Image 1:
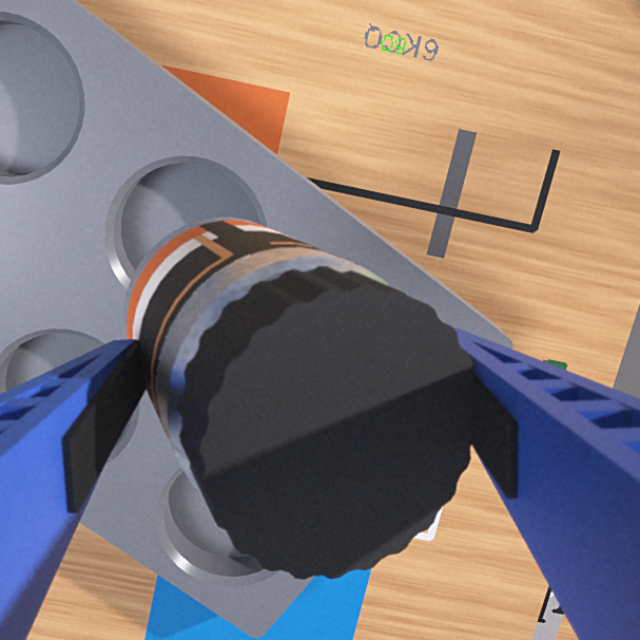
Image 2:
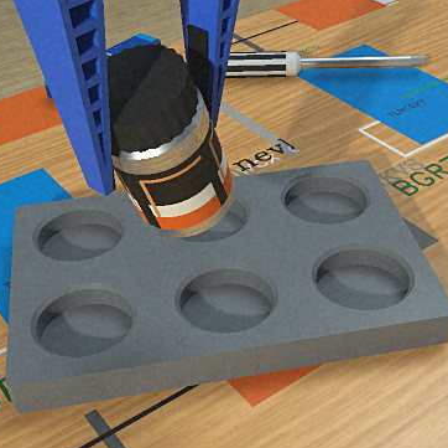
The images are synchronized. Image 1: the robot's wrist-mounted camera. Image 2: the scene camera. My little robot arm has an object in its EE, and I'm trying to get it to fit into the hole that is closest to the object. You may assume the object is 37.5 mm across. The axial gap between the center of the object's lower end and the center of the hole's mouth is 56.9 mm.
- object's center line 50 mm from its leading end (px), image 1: [317, 405]
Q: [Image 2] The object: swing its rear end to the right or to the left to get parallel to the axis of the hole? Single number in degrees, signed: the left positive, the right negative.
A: -13
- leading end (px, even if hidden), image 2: [188, 199]
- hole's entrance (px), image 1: [186, 238]
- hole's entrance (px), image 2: [226, 296]
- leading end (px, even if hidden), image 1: [218, 310]
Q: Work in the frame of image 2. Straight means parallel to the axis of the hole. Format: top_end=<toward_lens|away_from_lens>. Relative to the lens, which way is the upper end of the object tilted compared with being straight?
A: top_end=toward_lens
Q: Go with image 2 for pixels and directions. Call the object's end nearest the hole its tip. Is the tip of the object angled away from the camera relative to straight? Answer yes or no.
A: yes
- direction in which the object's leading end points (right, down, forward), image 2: [0.23, 0.51, 0.83]
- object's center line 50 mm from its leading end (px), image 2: [144, 105]
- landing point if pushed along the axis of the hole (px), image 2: [199, 308]
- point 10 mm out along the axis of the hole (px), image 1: [181, 245]
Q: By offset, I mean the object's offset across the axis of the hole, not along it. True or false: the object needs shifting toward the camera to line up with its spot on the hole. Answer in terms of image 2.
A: False
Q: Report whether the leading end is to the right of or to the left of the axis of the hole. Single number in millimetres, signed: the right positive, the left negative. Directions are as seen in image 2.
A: -12.3
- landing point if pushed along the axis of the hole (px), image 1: [235, 250]
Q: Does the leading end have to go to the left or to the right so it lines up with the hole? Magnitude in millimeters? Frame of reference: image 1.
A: left, 13.6 mm
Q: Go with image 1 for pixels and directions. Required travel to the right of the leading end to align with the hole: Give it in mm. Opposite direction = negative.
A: -13.6
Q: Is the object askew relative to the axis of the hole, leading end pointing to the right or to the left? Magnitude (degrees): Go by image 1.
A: left, 20 degrees
